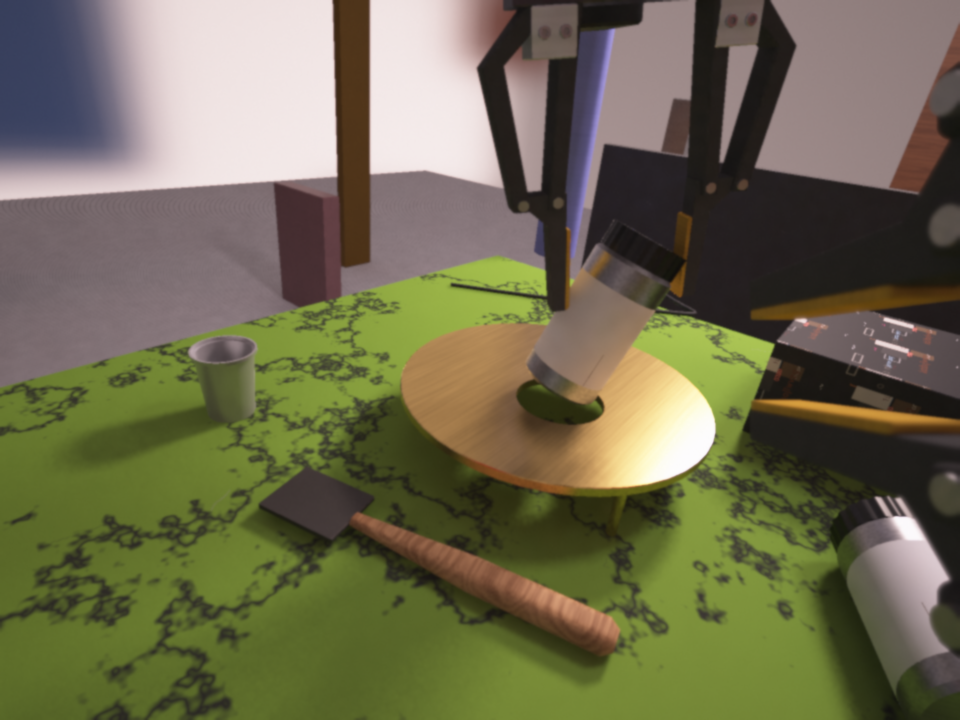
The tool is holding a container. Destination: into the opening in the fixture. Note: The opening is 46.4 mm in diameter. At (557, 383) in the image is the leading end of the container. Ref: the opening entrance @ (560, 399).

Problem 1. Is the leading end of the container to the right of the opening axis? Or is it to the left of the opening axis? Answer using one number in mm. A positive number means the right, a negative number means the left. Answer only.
-3
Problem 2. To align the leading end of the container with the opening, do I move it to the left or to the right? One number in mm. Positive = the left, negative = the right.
-3
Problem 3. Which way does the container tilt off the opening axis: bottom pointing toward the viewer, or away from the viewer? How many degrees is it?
Toward, 10°
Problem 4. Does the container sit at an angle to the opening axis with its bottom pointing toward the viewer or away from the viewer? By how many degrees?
Toward, 10°
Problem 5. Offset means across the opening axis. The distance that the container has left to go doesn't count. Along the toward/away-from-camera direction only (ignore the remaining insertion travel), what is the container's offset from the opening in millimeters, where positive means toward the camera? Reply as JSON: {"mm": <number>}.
{"mm": -2}
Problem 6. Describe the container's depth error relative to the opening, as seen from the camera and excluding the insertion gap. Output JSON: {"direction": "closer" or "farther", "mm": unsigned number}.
{"direction": "farther", "mm": 2}
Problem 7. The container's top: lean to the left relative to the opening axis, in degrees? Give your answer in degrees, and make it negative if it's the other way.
-21
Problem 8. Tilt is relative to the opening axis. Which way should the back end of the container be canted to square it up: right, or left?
It should be canted left.
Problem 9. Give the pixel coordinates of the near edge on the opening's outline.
(555, 423)
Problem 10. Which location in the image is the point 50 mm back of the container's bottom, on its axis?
(610, 300)
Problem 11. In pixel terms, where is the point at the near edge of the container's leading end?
(557, 396)
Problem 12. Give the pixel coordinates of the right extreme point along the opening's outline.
(604, 408)
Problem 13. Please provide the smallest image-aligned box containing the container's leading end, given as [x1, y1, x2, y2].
[527, 362, 588, 404]
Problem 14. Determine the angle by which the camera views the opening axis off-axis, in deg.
60°
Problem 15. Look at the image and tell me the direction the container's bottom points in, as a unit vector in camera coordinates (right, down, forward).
[-0.47, 0.82, 0.34]
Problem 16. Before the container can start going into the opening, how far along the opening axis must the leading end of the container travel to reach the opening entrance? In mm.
8 mm
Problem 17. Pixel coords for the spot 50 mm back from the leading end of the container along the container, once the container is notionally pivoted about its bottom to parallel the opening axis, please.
(574, 292)
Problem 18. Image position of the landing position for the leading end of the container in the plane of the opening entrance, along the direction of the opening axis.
(555, 396)
